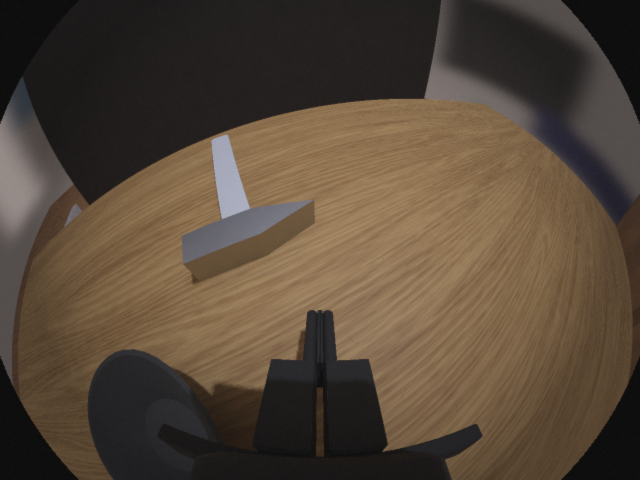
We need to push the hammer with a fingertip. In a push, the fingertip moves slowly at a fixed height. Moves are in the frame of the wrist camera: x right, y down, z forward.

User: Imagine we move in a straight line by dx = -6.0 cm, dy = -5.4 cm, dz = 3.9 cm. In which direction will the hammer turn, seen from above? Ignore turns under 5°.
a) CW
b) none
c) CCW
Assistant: b

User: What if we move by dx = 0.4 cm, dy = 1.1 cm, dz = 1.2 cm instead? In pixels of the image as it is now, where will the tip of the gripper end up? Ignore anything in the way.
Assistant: [327, 332]

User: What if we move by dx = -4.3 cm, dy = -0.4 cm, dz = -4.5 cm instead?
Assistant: [197, 351]

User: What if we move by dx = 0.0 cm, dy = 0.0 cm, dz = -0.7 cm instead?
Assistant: [320, 329]

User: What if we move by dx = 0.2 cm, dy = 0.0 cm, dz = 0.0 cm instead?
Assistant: [323, 323]

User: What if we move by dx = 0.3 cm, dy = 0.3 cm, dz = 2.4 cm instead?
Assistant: [324, 313]

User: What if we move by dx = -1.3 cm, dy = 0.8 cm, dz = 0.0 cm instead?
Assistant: [294, 337]
